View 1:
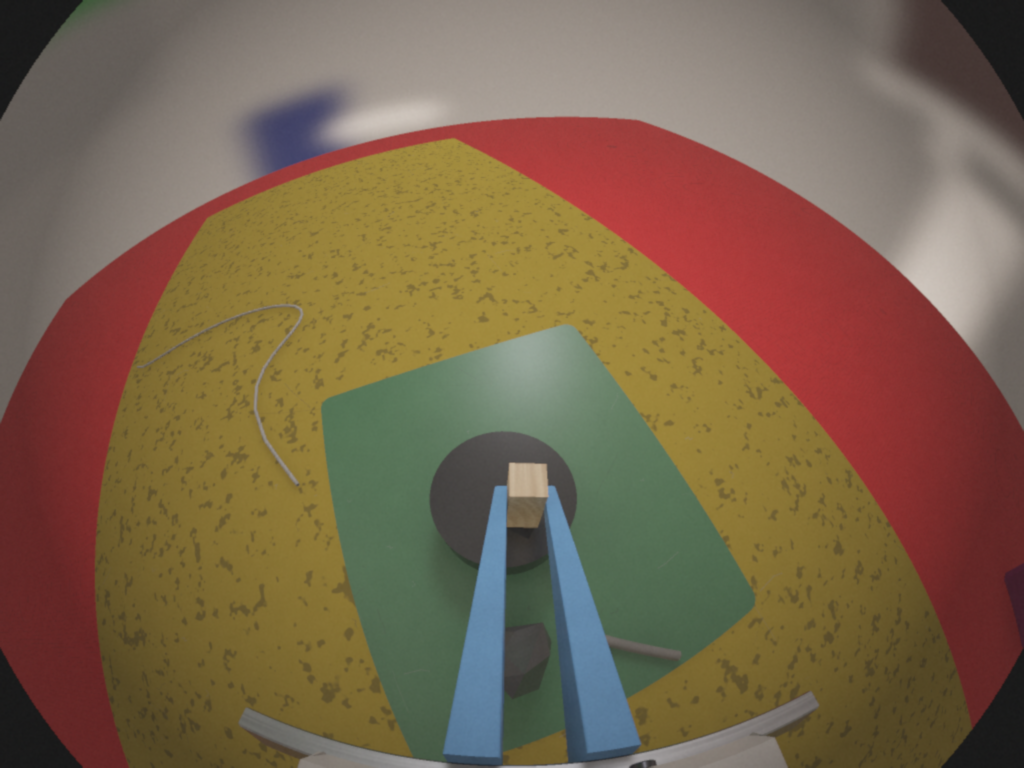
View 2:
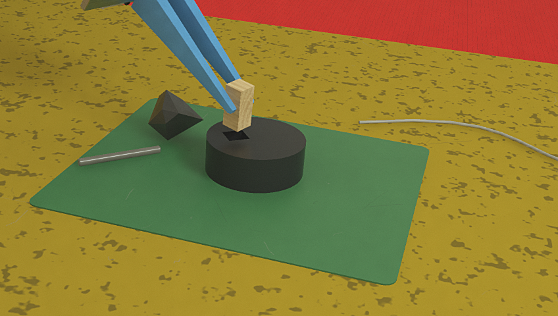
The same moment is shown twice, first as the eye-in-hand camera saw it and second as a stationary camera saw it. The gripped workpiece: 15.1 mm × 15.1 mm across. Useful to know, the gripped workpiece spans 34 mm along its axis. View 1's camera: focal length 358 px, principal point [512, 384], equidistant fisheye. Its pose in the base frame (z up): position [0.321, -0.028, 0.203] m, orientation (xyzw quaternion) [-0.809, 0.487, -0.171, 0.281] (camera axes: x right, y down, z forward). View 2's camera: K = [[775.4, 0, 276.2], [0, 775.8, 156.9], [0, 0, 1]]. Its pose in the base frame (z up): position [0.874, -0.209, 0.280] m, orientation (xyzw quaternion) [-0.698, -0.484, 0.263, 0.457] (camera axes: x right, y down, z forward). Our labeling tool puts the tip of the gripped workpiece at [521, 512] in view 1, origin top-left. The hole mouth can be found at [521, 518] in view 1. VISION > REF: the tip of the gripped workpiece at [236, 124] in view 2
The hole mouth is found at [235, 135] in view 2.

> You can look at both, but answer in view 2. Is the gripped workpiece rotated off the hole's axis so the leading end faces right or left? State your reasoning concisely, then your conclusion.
Leading end at [236, 124]
30 mm back along its center line: [239, 89]
If it were straight, that would be at [238, 88]
The difference has a component of 1.2 px right
At about 1.34 px/mm, that's 1.2 / 1.34 = 0.9 mm
Its upper end leans asin(0.9 / 30) = 2° that way, so its leading end points left
Answer: left
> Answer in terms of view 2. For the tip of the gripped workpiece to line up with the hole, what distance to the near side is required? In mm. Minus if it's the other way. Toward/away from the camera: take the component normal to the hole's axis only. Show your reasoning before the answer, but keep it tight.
View 2: leading end at [236, 124], hole at [235, 135]
View 1: leading end at [521, 512], hole at [521, 518]
Let g be the gap along the axis, d the offset away from view 2's camera, and s the offset to the right in view 2
s ≈ 0.2 mm
In view 2 it looks 8.1 mm out along the axis: 0.91 g + 0.42 d = 8.1
In view 1 it looks 2.6 mm out along the axis: 0.29 g - 0.69 d + 0.66 s = 2.6
Solving: g = 8.8 mm, d = 0.1 mm
Answer: 0.1
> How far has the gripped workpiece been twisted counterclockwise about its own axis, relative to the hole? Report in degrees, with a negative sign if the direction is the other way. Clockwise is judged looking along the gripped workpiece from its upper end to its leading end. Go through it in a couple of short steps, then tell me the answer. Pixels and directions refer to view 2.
Across its leading end, its midline runs from [229, 120] to [244, 128]
Matched to the hole, that would run from [233, 119] to [240, 129]
So it's rolled about 28° counterclockwise
Answer: 28
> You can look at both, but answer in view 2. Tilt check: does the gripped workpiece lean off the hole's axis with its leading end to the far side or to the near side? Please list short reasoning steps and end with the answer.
Leading end at [236, 124]
30 mm back along its center line: [239, 89]
If it were straight, that would be at [238, 88]
The difference has a component of 1.5 px to the near side
At about 0.49 px/mm, that's 1.5 / 0.49 = 3.1 mm
Its upper end leans asin(3.1 / 30) = 6° that way, so its leading end points to the far side
Answer: far side
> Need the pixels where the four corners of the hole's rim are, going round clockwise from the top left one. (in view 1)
[514, 497], [543, 511], [528, 539], [499, 524]
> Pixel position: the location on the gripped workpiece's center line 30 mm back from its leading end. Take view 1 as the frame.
[527, 484]
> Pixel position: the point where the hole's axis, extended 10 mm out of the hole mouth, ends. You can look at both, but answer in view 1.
[522, 512]
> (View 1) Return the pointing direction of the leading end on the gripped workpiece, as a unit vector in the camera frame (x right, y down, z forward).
[-0.06, 0.69, 0.72]
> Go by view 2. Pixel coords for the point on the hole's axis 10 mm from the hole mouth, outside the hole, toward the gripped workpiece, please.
[236, 123]
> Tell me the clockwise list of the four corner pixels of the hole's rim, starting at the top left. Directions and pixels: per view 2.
[222, 132], [242, 129], [249, 138], [229, 141]
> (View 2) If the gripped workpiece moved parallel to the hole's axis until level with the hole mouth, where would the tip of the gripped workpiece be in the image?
[236, 135]
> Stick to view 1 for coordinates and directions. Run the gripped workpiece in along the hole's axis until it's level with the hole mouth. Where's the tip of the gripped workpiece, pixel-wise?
[520, 518]
